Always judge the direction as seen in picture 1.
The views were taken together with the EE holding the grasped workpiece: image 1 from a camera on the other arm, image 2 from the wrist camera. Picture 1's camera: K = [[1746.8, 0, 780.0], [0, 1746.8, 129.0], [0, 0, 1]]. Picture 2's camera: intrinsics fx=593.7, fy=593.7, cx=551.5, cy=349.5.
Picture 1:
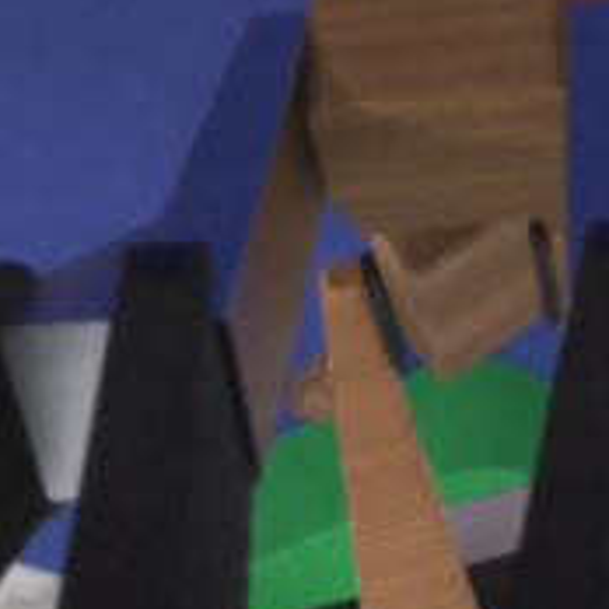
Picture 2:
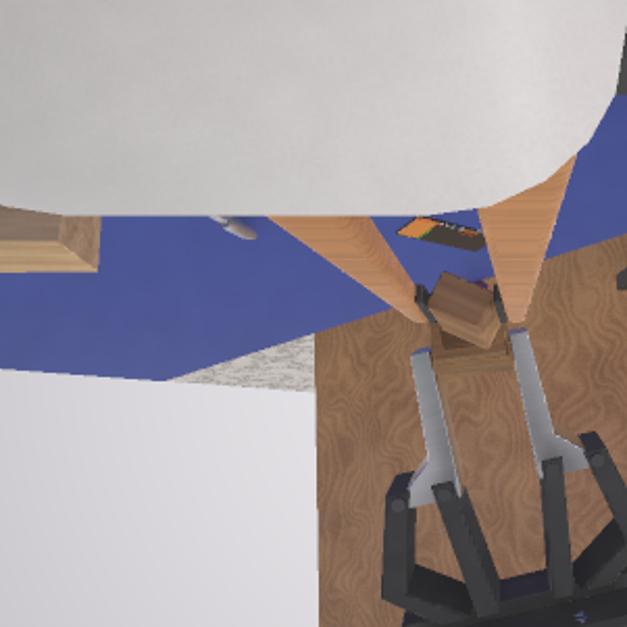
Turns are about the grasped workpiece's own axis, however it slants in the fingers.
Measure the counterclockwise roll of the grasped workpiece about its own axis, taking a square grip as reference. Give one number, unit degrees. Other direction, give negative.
24
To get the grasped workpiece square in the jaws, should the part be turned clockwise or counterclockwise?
clockwise
